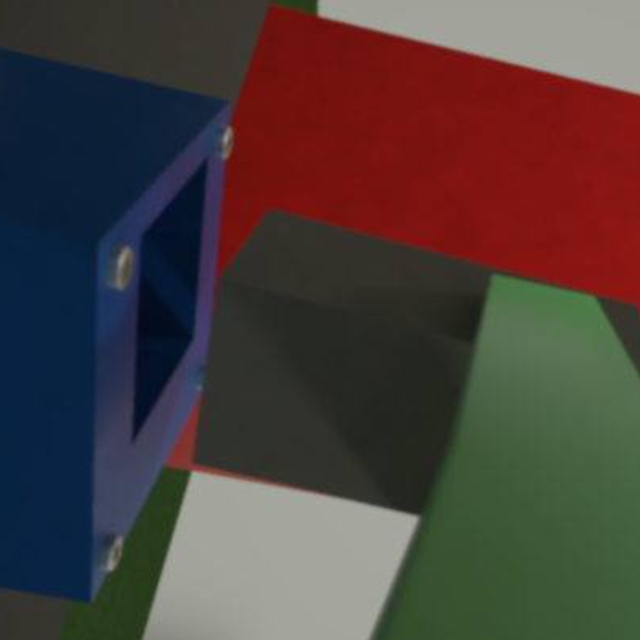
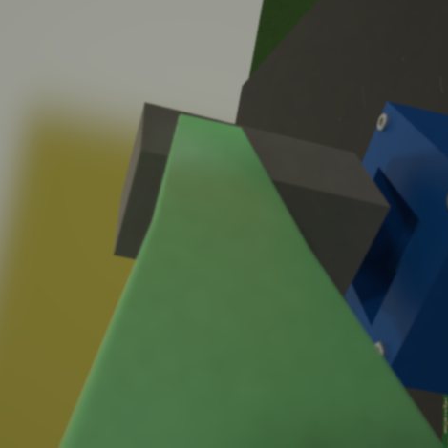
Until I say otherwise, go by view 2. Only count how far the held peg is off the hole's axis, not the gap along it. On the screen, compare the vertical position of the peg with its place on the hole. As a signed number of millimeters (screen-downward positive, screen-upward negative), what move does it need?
+3.8 mm

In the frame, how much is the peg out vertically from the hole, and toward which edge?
3.8 mm, toward the top edge

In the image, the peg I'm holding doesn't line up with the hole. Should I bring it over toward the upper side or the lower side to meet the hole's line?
lower

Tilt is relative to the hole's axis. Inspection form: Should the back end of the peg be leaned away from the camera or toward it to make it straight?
The back end should be leaned 2.3° away from the camera.

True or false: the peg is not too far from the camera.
True

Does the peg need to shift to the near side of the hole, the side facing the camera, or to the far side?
far

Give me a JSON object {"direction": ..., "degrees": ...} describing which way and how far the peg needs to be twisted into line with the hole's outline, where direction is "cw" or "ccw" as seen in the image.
{"direction": "ccw", "degrees": 2.6}
